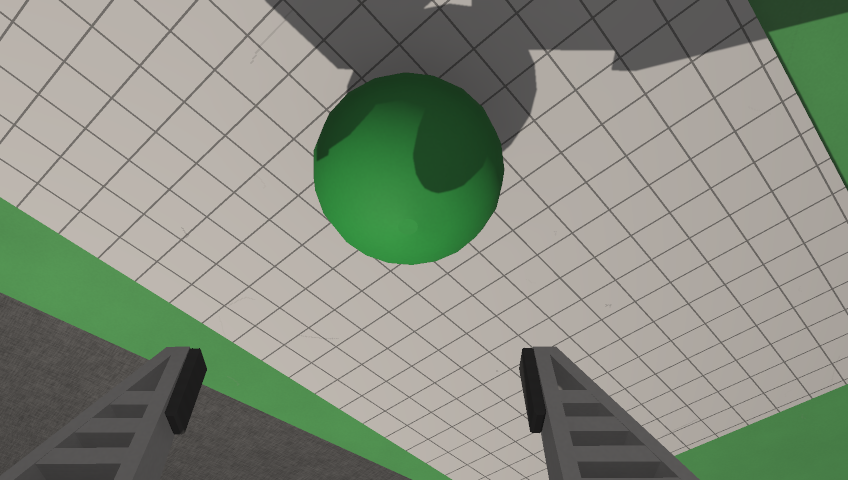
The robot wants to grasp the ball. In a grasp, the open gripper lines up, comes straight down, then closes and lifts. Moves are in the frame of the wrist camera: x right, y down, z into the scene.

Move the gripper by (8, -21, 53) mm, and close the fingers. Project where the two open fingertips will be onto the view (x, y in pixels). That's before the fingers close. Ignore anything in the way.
(301, 246) and (517, 246)

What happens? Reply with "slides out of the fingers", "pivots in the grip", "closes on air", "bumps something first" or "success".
slides out of the fingers

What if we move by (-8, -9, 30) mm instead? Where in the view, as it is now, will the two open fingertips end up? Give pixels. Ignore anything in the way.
(216, 298) and (468, 298)

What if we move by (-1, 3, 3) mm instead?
(204, 369) and (512, 369)

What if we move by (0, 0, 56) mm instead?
(276, 319) and (489, 319)
